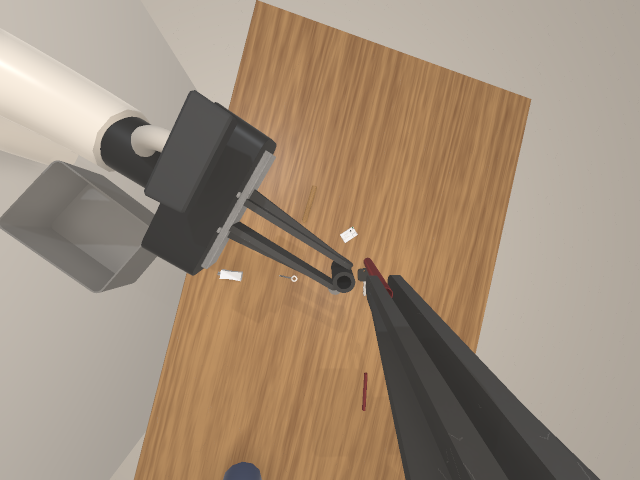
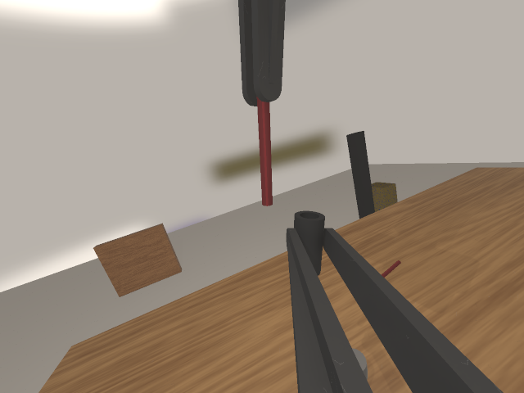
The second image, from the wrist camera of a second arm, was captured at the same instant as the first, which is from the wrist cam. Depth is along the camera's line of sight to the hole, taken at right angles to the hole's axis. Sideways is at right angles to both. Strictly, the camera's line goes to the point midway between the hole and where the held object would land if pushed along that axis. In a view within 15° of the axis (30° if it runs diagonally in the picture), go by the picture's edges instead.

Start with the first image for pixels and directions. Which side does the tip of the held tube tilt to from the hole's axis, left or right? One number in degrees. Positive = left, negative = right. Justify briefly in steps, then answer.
Tip at x=367, y=261
30 mm back along its center line: x=373, y=271
If it were straight, that would be at x=375, y=275
The difference has a component of 1.1 px left
At about 1.44 px/mm, that's 1.1 / 1.44 = 0.8 mm
Its rear end leans asin(0.8 / 30) = 2° that way, so its tip points right
=> -2

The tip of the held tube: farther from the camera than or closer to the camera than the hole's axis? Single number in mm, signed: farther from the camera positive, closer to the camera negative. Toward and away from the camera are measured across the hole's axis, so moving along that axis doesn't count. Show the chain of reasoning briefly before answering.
The first image: tip at x=367, y=261, hole at x=344, y=282
The second image: tip at x=267, y=204, hole at x=309, y=215
Let g be the gap along the axis, d the offset away from the first image's camera, and s the offset to the right in the first image
s ≈ 25.1 mm
In the first image it looks -12.5 mm out along the axis: 0.41 g + 0.9 d - 0.13 s = -12.5
In the second image it looks 5.4 mm out along the axis: 0.95 g + 0.3 d + 0.11 s = 5.4
Solving: g = 7.0 mm, d = -13.5 mm
=> -13.5

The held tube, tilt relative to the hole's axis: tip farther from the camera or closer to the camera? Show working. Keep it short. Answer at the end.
Tip at x=367, y=261
30 mm back along its center line: x=373, y=271
If it were straight, that would be at x=375, y=275
The difference has a component of 4.5 px closer to the camera
At about 1.32 px/mm, that's 4.5 / 1.32 = 3.4 mm
Its rear end leans asin(3.4 / 30) = 7° that way, so its tip points farther from the camera
=> Farther

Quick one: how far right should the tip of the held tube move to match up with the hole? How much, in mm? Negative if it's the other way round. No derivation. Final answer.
-25.1
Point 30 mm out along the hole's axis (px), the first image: x=347, y=298
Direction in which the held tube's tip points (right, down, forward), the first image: [0.08, -0.13, 0.99]
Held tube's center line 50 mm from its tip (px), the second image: x=264, y=125
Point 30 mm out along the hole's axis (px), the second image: x=312, y=170
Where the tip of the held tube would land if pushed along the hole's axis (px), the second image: x=267, y=213
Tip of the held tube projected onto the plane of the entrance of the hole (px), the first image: x=366, y=259
